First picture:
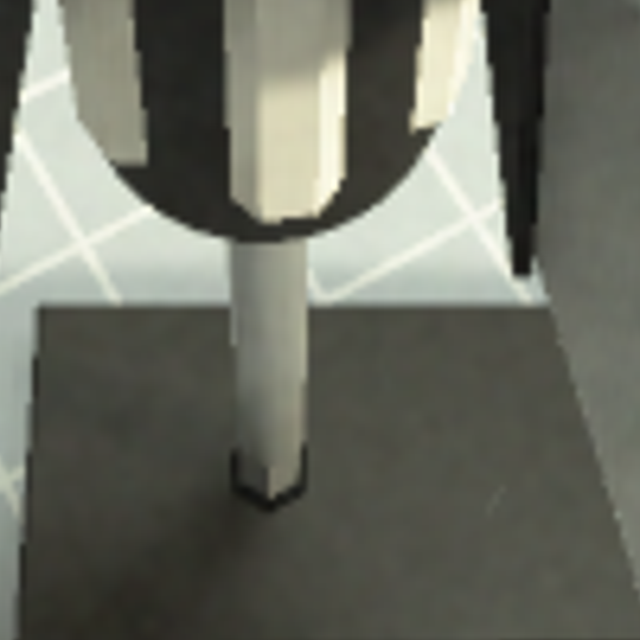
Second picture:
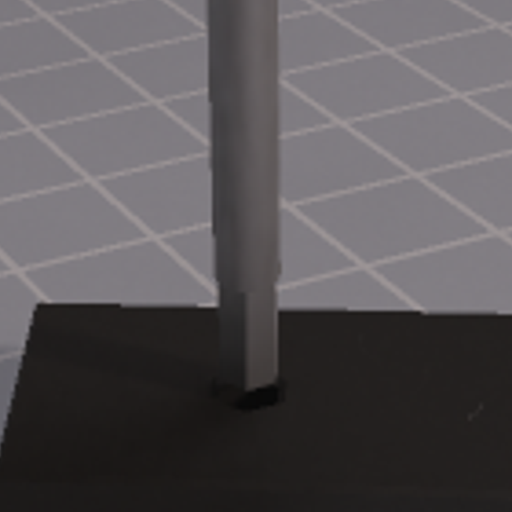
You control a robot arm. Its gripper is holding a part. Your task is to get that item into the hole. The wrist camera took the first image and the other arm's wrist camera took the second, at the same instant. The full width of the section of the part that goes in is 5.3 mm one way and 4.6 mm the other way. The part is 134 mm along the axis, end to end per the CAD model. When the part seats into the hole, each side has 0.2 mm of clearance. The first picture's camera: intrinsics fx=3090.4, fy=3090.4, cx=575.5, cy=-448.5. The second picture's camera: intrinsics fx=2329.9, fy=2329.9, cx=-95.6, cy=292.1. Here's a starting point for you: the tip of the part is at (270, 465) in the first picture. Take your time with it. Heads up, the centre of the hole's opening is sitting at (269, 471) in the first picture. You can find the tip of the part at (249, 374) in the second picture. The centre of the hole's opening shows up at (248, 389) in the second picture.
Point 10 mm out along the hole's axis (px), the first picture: (271, 424)
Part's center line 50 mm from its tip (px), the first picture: (268, 269)
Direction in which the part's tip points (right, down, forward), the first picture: [-0.08, 0.51, 0.85]
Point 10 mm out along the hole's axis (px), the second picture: (248, 283)
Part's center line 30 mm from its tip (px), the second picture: (243, 53)
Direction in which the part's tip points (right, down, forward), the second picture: [0.10, 0.83, 0.56]
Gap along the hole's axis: 1.5 mm
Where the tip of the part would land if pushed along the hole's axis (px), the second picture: (249, 390)
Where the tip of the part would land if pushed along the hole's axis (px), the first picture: (270, 472)

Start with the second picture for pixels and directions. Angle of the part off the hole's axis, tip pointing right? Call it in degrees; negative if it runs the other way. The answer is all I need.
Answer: 1.1

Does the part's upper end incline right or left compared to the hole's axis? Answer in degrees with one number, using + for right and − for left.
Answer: -1.1

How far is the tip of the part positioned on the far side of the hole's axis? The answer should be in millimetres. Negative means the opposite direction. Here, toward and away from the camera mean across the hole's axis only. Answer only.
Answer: -0.1

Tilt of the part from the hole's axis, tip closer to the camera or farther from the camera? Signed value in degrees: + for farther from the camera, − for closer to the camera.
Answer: 5.9

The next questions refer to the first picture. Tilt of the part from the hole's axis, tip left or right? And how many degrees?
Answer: Right, 0.8°
